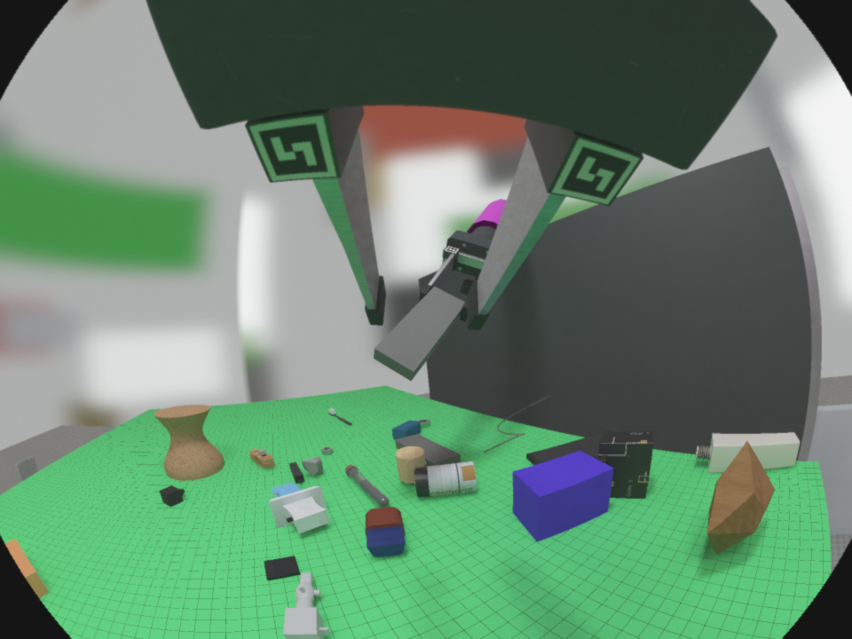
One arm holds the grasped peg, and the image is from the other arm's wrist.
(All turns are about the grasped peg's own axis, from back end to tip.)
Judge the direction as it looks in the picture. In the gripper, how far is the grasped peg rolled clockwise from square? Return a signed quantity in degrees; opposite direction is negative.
7
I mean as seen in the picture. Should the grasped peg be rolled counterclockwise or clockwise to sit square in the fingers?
counterclockwise
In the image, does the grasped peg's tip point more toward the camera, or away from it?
toward
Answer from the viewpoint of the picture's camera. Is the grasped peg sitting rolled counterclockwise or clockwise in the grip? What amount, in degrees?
clockwise, 7 degrees
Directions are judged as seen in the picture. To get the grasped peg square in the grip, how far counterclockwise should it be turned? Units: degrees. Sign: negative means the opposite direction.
7
